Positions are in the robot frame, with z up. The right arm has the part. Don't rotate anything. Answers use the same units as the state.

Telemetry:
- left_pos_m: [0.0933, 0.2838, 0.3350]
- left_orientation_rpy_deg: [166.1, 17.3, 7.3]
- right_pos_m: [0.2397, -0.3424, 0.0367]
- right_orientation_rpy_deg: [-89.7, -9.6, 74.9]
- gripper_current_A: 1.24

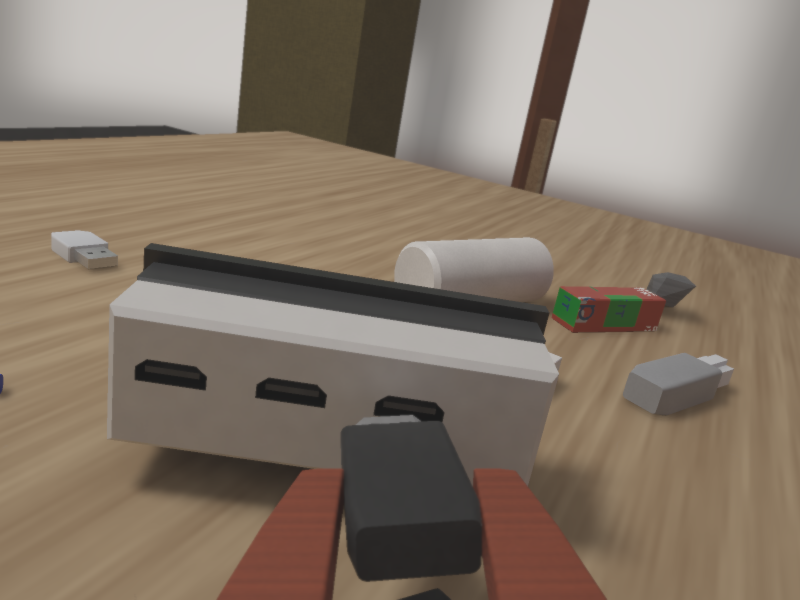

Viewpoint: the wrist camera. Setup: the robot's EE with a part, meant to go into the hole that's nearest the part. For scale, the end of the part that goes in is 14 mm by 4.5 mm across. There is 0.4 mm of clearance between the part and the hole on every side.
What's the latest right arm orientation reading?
[-89.7, -9.6, 74.9]
